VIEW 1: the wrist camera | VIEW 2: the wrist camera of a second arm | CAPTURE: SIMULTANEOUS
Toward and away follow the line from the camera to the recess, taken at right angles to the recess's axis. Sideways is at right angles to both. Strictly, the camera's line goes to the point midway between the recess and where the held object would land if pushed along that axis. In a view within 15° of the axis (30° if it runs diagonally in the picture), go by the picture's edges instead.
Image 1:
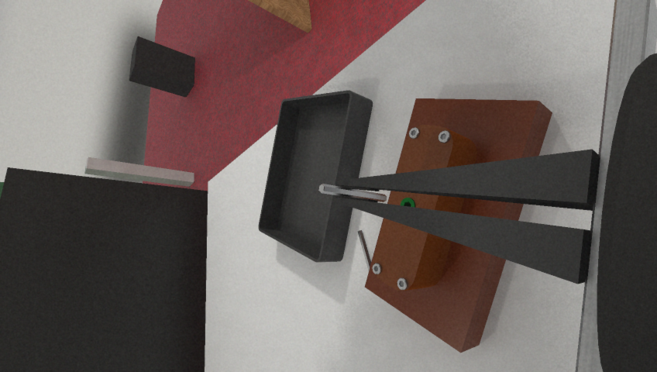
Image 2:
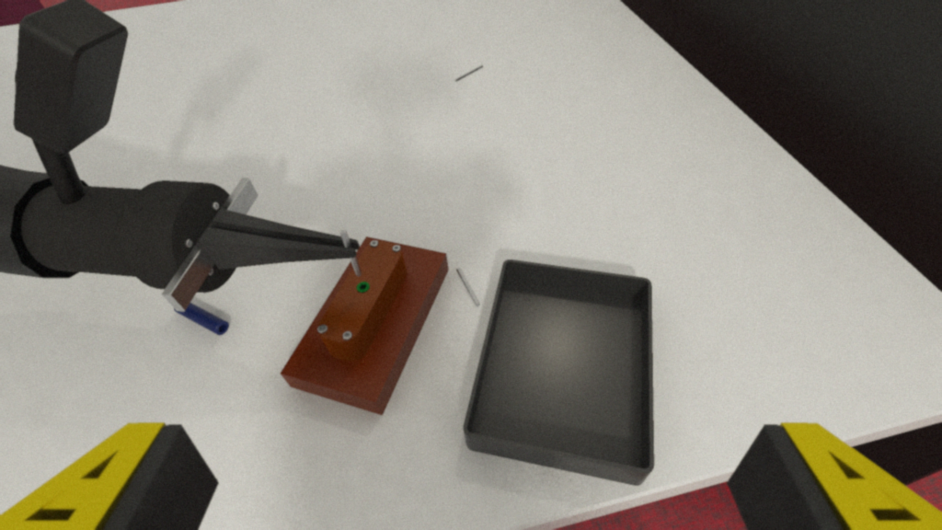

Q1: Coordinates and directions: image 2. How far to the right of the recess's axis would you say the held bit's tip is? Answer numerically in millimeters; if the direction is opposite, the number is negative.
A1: 0.7

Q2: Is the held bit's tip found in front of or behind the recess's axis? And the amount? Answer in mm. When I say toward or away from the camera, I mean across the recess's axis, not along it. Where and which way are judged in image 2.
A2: in front, 3.1 mm

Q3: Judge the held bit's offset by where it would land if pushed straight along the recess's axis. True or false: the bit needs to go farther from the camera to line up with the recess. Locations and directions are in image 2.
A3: True

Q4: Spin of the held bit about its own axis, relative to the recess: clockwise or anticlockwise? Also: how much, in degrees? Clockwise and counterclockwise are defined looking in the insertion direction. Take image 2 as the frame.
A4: Unclear from this view: probably between 1° anticlockwise and 36° anticlockwise. I'd look again from closer, or from another side.

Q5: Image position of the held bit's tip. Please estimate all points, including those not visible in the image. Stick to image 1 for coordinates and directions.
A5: [384, 198]

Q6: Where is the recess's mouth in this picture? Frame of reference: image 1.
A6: [407, 206]

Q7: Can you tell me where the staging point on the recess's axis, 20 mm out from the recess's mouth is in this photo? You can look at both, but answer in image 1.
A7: [383, 202]

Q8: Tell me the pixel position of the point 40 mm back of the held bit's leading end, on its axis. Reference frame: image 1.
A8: [324, 188]

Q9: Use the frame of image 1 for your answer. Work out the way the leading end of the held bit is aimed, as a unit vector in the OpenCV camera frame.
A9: [0.76, 0.13, 0.64]

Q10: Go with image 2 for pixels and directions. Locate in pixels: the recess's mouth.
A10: [363, 286]

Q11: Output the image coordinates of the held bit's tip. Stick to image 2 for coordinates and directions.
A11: [359, 274]

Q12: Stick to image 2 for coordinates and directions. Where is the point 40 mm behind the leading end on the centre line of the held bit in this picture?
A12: [343, 233]

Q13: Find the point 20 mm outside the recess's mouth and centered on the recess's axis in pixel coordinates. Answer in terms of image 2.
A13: [356, 268]

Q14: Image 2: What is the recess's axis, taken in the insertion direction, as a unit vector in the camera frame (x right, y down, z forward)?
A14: [0.05, 0.64, 0.77]

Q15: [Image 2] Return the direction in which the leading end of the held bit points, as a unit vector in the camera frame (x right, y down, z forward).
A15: [0.05, 0.64, 0.77]

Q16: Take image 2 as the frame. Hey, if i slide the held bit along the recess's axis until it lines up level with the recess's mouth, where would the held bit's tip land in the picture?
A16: [365, 289]

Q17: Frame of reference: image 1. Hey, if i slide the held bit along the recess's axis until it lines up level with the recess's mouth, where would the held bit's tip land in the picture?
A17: [404, 201]

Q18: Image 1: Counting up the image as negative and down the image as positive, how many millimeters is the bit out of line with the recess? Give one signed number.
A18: -2.2 mm

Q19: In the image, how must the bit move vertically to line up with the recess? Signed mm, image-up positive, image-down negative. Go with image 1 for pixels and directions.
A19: -2.2 mm
